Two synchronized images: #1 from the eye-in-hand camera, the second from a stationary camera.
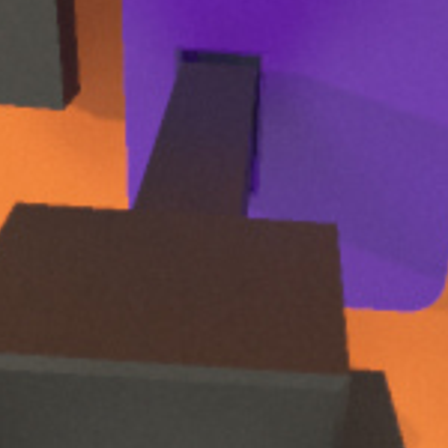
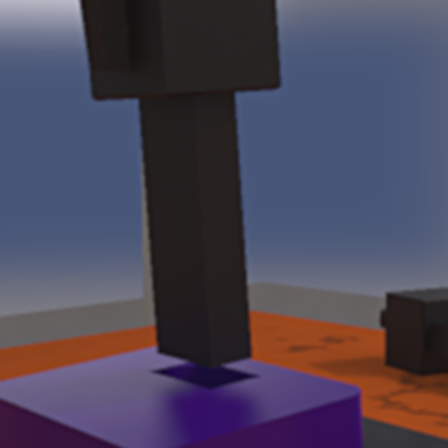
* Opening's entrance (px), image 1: x=218, y=126
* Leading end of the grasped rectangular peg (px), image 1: x=216, y=133
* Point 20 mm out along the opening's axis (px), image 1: x=211, y=165
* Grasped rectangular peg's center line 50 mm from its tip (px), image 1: x=193, y=254
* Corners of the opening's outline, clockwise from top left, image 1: x=179, y=51, x=261, y=57, x=253, y=194, x=179, y=189
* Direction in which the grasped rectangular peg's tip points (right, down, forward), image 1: [0.02, -0.57, 0.82]
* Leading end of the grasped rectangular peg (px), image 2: x=203, y=355
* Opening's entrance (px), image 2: x=204, y=373
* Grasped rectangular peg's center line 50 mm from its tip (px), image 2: x=191, y=180
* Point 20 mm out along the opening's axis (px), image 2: x=199, y=305
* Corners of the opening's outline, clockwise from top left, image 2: x=153, y=371, x=197, y=360, x=256, y=376, x=211, y=388
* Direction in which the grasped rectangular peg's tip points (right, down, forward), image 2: [0.06, 0.99, 0.14]
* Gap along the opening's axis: 5.4 mm
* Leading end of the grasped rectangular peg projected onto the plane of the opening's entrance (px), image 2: x=205, y=374
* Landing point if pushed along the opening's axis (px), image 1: x=218, y=123
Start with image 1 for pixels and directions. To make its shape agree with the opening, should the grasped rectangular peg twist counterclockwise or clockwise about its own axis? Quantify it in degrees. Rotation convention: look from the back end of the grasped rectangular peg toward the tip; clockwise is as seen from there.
0.0 degrees
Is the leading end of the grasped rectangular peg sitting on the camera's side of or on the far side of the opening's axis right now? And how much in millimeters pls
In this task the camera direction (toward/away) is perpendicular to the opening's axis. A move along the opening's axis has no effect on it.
Camera's side, 0.6 mm
